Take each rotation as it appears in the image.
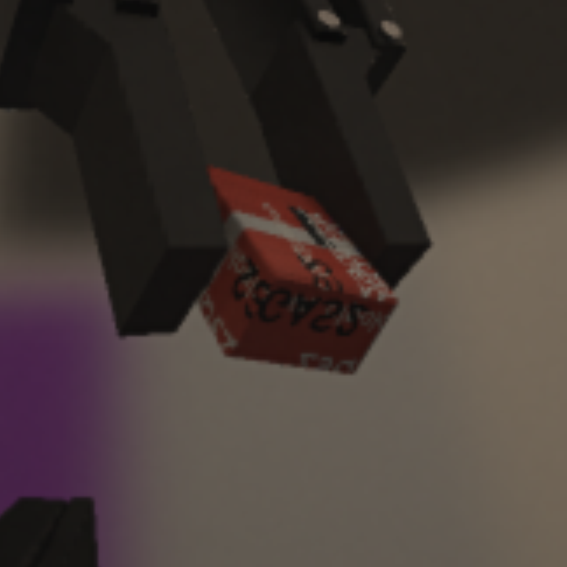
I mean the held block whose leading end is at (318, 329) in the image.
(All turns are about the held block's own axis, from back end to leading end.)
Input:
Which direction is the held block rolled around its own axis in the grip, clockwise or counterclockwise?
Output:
Clockwise
